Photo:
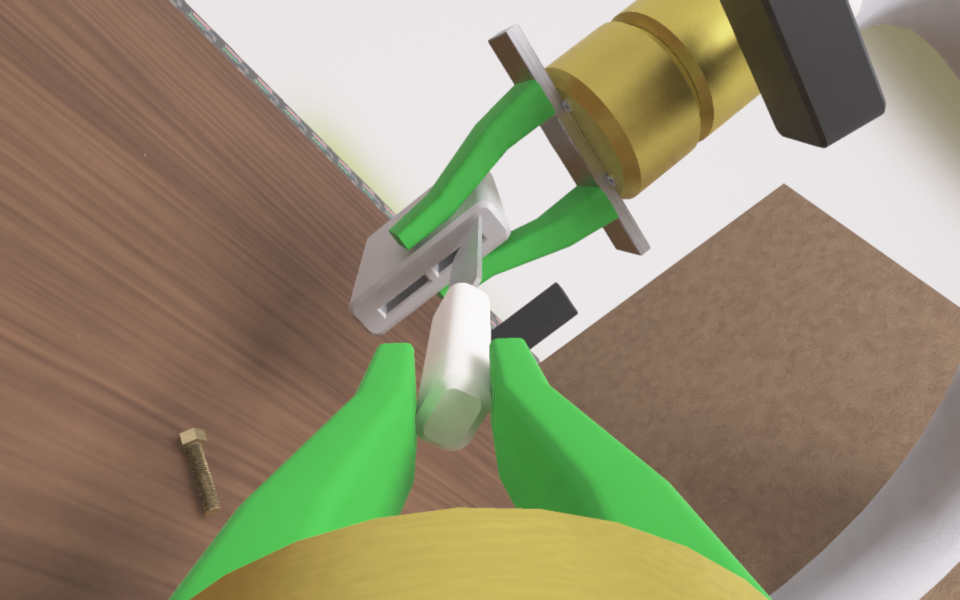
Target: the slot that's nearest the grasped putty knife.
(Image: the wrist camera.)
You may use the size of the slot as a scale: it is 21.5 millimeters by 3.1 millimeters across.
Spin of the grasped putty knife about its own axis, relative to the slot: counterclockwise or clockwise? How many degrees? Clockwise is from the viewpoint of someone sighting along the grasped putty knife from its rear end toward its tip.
23° counterclockwise
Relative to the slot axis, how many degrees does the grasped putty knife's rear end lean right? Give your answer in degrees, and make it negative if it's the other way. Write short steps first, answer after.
Tip at (467, 236)
50 mm back along its center line: (463, 279)
If it were straight, that would be at (475, 289)
The difference has a component of 10.2 px left
At about 3.41 px/mm, that's 10.2 / 3.41 = 3.0 mm
Its rear end leans asin(3.0 / 50) = 3° that way, so its tip points right
Answer: -3
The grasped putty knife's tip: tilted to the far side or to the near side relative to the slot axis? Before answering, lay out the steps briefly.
Tip at (467, 236)
50 mm back along its center line: (463, 279)
If it were straight, that would be at (475, 289)
The difference has a component of 11.0 px to the near side
At about 3.15 px/mm, that's 11.0 / 3.15 = 3.5 mm
Its rear end leans asin(3.5 / 50) = 4° that way, so its tip points to the far side
Answer: far side
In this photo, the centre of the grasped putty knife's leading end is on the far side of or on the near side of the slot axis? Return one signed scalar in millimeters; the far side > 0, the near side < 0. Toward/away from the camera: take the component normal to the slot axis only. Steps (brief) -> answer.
Tip at (467, 236), slot at (458, 253)
Gap along the axis ≈ 0.7 mm
Pushed straight in, it lands at (467, 235)
Its miss has a component of 17.0 px to the near side
Scale that way ≈ 2.61 px/mm
Offset = 17.0 / 2.61 = 6.5 mm
Answer: -6.5
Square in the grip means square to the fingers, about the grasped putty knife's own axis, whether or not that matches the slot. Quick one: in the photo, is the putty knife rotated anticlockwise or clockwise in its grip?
It's rotated clockwise in its grip.
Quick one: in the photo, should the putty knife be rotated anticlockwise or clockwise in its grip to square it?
It should be rotated anticlockwise in its grip.
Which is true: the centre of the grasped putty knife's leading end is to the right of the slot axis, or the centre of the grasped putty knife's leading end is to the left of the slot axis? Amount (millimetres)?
3.9 mm right
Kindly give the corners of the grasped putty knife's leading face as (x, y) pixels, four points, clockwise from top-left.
(478, 214), (480, 215), (456, 257), (454, 256)
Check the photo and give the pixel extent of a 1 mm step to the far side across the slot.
2.6
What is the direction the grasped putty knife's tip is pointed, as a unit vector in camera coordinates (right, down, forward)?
[-0.01, -0.34, 0.94]
